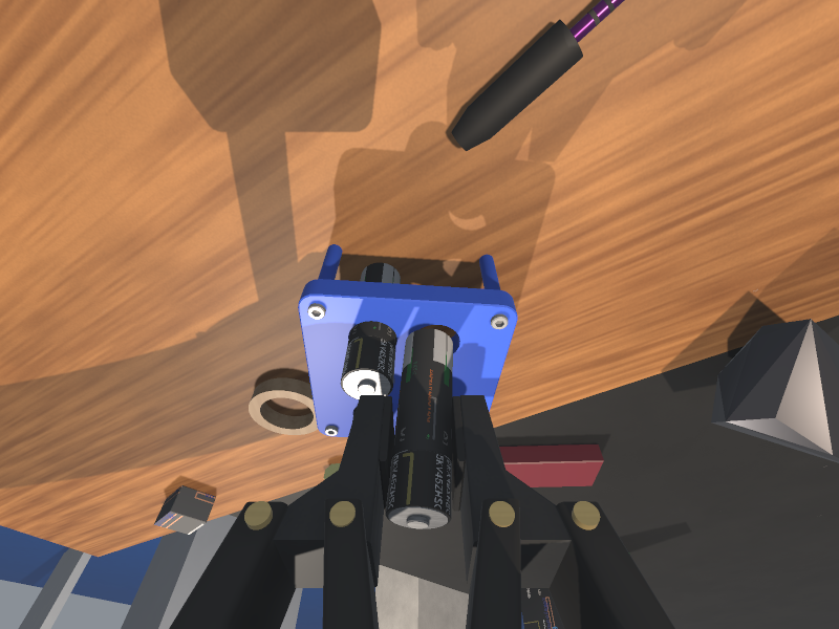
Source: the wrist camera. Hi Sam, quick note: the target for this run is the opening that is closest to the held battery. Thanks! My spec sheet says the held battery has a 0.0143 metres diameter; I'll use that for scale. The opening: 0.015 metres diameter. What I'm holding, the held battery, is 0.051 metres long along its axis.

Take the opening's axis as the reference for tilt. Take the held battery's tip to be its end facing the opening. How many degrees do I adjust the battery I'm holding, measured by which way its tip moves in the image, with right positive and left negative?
-3.6°
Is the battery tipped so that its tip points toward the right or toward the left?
Its tip points toward the right.
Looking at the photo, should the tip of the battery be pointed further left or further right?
It should be pointed further left.
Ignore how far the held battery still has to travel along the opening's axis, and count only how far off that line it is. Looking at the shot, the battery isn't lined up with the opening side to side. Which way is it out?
Left
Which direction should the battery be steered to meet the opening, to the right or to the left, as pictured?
It should be steered to the right.
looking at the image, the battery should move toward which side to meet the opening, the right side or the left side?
the right side
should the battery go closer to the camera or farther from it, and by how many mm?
farther from the camera, 1.7 mm
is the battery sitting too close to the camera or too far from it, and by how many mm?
too close to the camera, 1.7 mm
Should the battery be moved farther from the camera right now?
Yes
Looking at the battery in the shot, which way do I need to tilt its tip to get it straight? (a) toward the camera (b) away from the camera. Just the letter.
b
